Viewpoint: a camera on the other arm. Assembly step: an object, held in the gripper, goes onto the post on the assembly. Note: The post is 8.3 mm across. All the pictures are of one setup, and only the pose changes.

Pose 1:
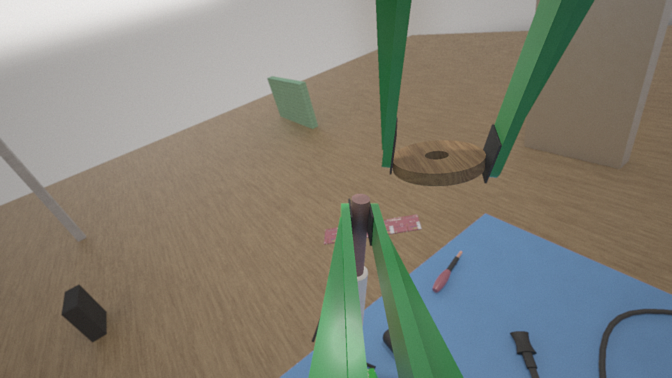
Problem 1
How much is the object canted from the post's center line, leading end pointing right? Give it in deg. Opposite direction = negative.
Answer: 10.5
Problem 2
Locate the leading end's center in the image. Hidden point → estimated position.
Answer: (436, 167)
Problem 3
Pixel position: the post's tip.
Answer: (360, 198)

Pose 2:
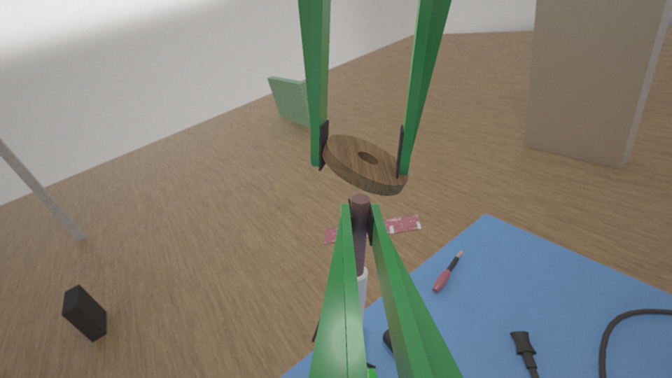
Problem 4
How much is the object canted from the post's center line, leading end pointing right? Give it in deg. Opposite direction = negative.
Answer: -21.7
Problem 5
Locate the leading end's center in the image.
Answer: (362, 168)
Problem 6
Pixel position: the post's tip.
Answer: (360, 198)
